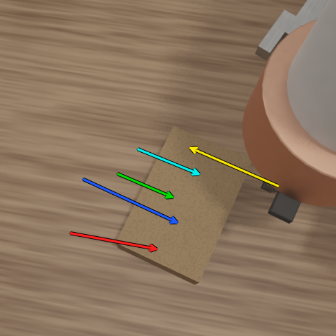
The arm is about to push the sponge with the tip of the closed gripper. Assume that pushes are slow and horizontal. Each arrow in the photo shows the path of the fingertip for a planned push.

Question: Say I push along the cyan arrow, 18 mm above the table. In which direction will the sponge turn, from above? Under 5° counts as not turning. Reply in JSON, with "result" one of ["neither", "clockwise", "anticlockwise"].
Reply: {"result": "clockwise"}
